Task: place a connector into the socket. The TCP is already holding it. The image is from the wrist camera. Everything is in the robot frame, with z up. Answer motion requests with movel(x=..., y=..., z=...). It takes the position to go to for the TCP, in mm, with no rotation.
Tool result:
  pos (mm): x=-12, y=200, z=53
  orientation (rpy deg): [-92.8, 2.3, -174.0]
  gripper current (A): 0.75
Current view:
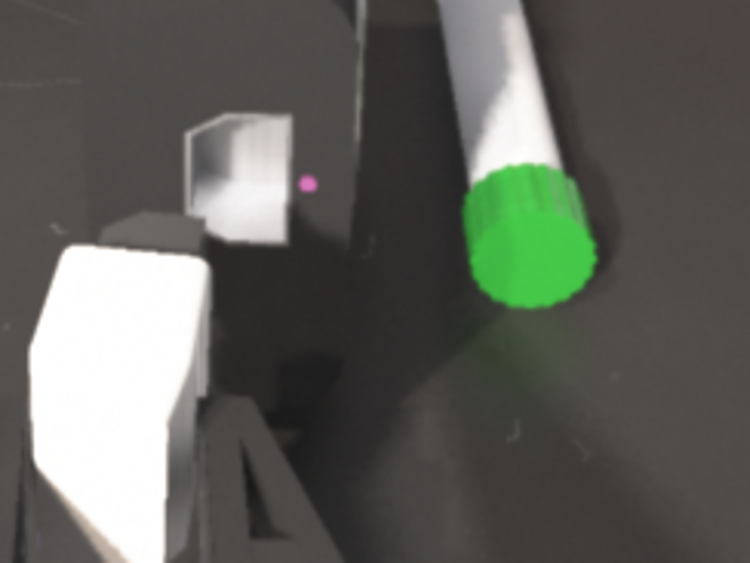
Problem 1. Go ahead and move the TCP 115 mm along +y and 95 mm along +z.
movel(x=-12, y=315, z=148)
